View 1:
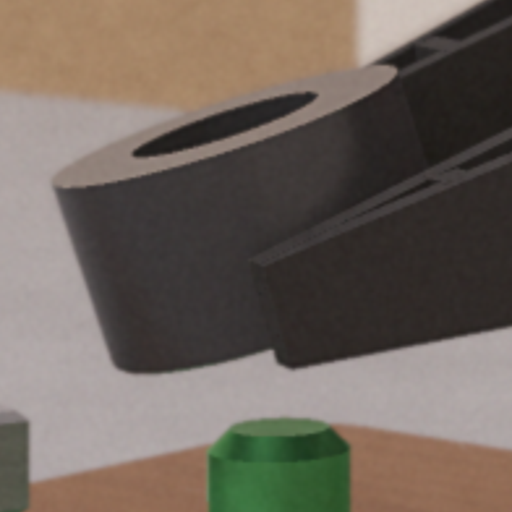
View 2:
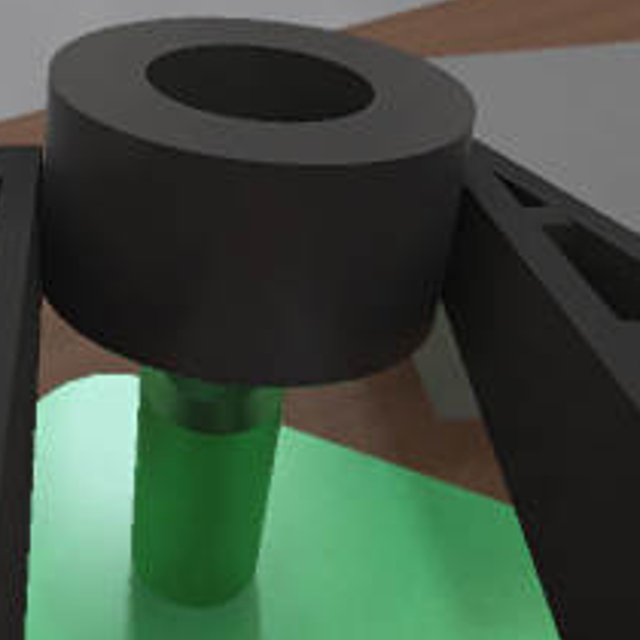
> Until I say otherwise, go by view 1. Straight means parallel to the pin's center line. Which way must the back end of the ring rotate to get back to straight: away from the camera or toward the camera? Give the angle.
Away from the camera, 3°
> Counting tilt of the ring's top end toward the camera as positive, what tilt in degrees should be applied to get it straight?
-3°
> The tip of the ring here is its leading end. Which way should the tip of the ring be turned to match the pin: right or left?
Left
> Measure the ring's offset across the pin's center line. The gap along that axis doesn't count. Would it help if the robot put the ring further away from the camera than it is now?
No
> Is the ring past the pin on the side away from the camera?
Yes
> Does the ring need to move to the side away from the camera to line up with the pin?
No
